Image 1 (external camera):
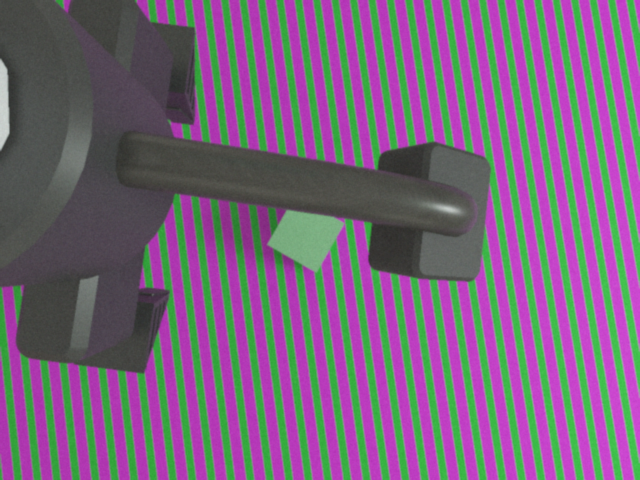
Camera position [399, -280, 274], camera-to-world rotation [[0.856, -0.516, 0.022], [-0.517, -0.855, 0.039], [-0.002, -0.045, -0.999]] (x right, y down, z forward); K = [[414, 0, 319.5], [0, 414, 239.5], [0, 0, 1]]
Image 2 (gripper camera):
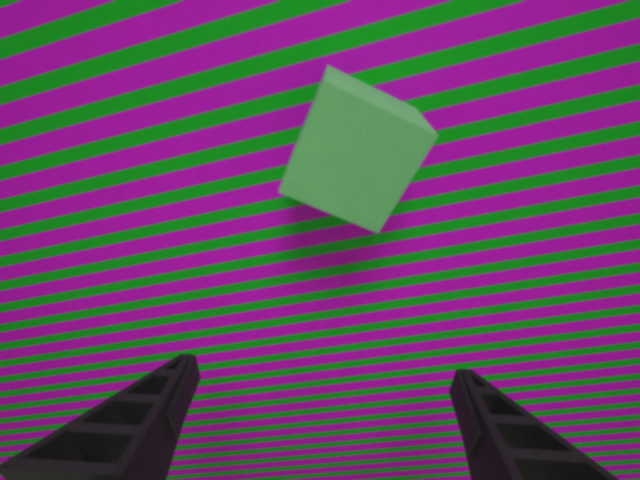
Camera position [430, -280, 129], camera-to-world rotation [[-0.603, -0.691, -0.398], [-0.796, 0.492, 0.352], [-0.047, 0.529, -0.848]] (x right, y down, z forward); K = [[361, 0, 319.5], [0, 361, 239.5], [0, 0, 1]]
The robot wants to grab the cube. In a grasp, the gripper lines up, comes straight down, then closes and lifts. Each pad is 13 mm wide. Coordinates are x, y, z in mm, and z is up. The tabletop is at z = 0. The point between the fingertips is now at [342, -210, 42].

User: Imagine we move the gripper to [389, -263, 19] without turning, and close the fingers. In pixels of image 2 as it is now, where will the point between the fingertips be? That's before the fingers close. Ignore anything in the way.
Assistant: [370, 172]

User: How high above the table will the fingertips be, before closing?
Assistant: 19 mm

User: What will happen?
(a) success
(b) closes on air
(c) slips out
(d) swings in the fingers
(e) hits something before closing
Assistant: a

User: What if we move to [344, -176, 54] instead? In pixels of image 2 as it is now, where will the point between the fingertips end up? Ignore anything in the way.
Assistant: [246, 430]

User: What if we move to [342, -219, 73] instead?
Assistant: [343, 452]

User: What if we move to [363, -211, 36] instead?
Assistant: [290, 328]
